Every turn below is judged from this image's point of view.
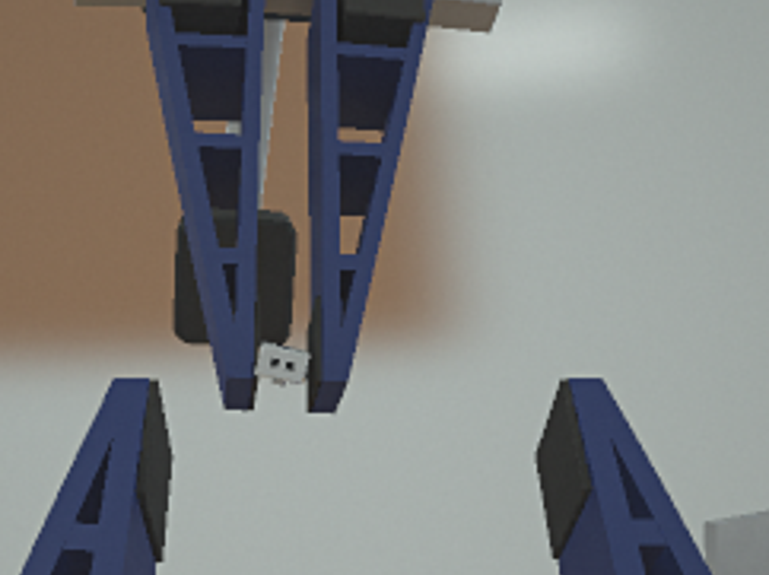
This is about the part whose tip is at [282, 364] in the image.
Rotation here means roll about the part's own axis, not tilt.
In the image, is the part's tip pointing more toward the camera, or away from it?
toward
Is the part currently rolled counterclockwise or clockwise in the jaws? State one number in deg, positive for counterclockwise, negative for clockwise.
-10.3
